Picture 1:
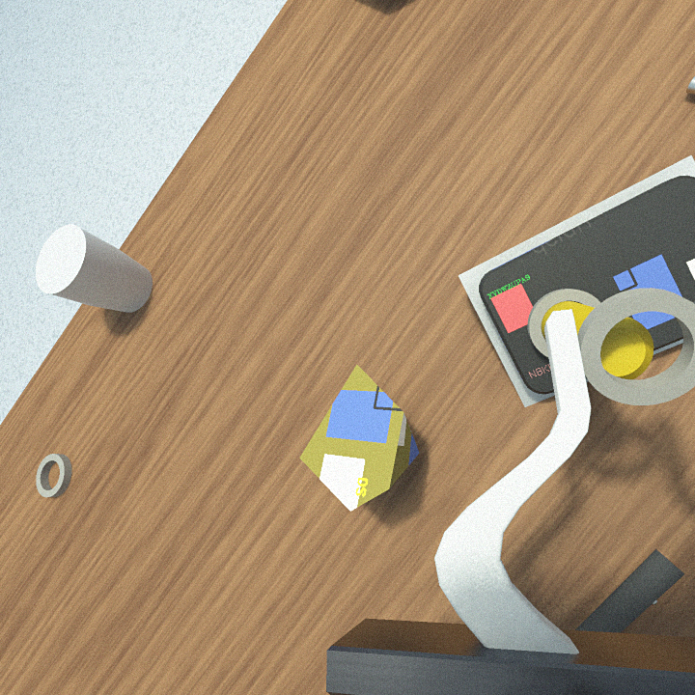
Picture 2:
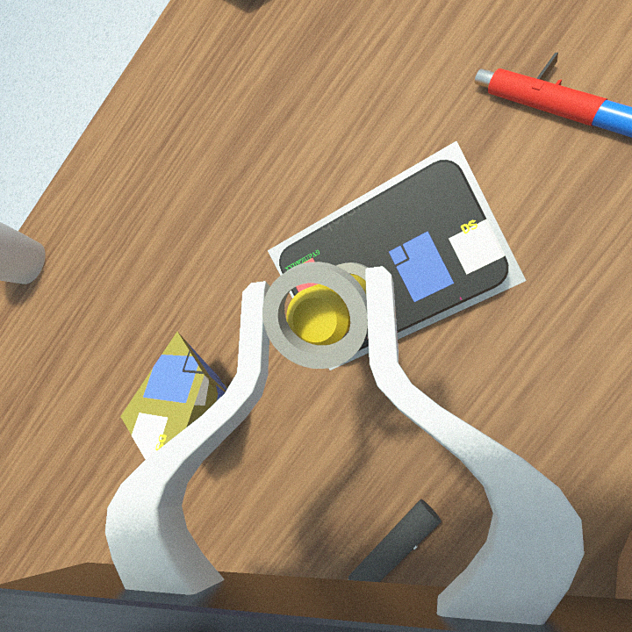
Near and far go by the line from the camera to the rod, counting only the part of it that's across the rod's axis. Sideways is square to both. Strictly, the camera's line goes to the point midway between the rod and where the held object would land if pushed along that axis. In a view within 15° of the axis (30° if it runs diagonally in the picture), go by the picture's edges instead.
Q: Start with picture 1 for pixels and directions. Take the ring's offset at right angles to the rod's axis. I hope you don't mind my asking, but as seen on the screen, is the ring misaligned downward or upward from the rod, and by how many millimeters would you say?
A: Upward, 2.8 mm

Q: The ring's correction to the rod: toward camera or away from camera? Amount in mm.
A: Toward camera, 0.7 mm.

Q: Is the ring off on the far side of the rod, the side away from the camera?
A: Yes

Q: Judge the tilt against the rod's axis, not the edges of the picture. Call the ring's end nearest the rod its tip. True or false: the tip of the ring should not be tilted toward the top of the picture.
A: True

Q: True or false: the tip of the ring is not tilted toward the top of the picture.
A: False

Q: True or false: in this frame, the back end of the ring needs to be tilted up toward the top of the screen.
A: True
